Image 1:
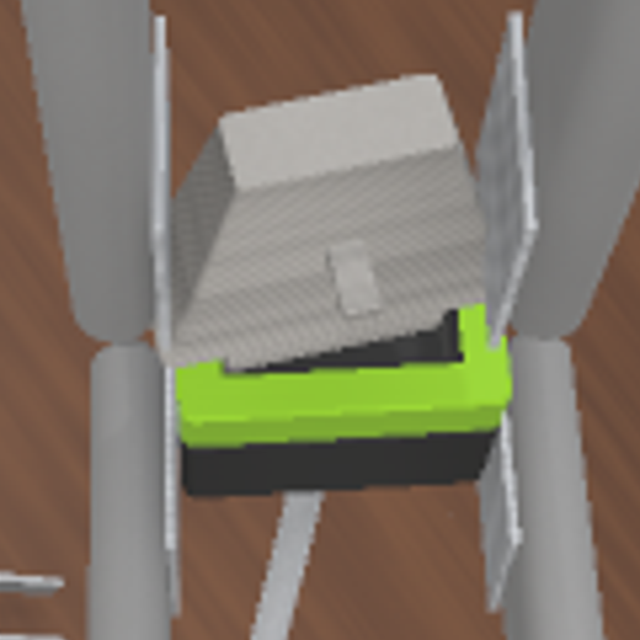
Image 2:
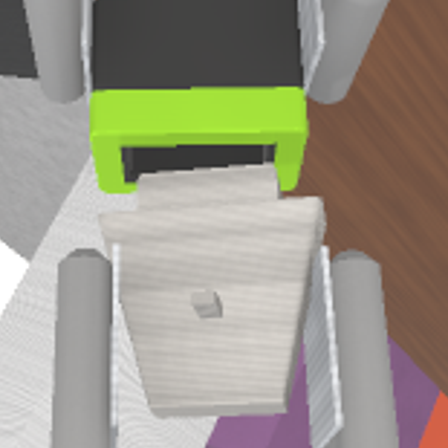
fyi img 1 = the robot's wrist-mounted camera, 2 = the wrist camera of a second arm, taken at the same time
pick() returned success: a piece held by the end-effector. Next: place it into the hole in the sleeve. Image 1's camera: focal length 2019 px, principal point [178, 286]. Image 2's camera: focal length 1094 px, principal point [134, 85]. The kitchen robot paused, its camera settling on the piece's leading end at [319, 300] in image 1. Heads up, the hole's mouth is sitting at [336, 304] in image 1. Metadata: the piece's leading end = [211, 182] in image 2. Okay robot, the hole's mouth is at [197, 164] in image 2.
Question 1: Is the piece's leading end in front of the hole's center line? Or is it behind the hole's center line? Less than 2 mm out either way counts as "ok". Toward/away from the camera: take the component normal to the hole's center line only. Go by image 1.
ok
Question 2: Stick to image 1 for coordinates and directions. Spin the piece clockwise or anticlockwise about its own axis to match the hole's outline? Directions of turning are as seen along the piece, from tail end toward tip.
Clockwise
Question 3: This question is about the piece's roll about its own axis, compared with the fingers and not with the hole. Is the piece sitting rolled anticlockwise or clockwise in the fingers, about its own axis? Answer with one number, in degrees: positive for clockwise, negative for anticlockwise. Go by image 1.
-12.7
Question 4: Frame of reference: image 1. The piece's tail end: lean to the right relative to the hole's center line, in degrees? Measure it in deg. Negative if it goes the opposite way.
0.0
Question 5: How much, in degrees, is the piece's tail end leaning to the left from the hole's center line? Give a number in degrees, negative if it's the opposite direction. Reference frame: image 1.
0.0
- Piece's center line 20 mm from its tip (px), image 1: [329, 204]
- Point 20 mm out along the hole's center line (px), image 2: [201, 293]
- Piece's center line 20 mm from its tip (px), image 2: [215, 315]
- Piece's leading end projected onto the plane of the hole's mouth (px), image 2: [210, 161]
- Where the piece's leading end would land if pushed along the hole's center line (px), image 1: [317, 314]
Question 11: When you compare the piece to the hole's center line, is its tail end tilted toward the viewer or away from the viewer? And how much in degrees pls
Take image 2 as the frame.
0.0°
